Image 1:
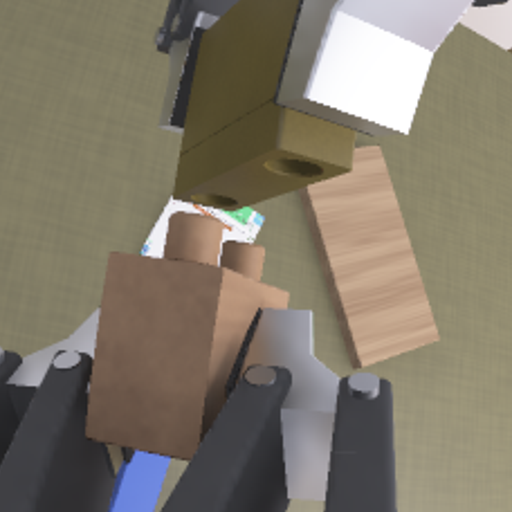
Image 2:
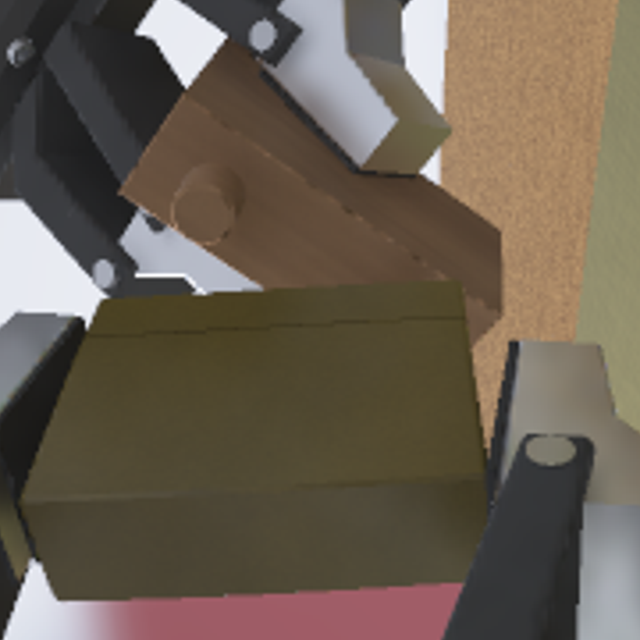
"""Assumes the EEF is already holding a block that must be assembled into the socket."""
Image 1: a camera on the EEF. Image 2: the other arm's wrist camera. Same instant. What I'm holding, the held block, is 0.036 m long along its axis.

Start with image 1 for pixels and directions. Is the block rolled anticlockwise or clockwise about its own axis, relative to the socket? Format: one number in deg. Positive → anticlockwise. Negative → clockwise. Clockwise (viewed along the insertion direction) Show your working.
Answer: Across its leading end, its midline runs from (202, 228) to (246, 234)
Matched to the socket, that would run from (202, 227) to (244, 236)
So it's rolled about 39° anticlockwise
Final answer: 39
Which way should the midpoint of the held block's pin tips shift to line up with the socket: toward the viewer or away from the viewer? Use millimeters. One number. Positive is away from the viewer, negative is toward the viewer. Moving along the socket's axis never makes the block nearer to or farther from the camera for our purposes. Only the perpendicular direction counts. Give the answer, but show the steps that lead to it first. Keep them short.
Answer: Image 1: leading end at (224, 231), socket at (249, 185)
Image 2: leading end at (302, 283), socket at (281, 337)
Let g be the gap along the axis, d the offset away from image 1's camera, and s the offset to the right in image 1
s ≈ -3.6 mm
In image 1 it looks 8.9 mm out along the axis: 0.97 g + 0.25 d = 8.9
In image 2 it looks 1.7 mm across the axis (right is positive): 0.98 d - 0.18 s = 1.7
Solving: g = 8.9 mm, d = 1.1 mm
Final answer: -1.1
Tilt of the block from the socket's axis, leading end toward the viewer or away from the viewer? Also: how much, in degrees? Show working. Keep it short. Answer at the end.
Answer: If it were straight, the block would be seen about 79° from end-on
It's seen about 84° from end-on
Its back end leans 84 - 79 = 5° away from the viewer, so its leading end points toward the viewer
Final answer: toward, 5 degrees
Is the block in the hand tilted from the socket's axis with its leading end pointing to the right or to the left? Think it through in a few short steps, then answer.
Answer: Leading end at (224, 231)
30 mm back along its center line: (199, 394)
If it were straight, that would be at (206, 396)
The difference has a component of 7.5 px to the left
At about 5.48 px/mm, that's 7.5 / 5.48 = 1.4 mm
Its back end leans asin(1.4 / 30) = 3° that way, so its leading end points to the right
Final answer: right
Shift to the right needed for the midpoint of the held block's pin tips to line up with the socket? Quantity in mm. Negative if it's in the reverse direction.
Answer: 3.6
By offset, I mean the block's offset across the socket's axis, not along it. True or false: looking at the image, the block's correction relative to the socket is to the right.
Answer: True
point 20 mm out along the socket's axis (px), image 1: (236, 293)
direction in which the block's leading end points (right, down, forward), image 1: [0.15, -0.99, 0.02]
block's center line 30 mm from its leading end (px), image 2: (331, 190)
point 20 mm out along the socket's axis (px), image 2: (292, 264)
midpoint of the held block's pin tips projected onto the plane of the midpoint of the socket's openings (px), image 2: (298, 317)
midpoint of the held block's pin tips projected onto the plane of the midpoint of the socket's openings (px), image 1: (230, 185)
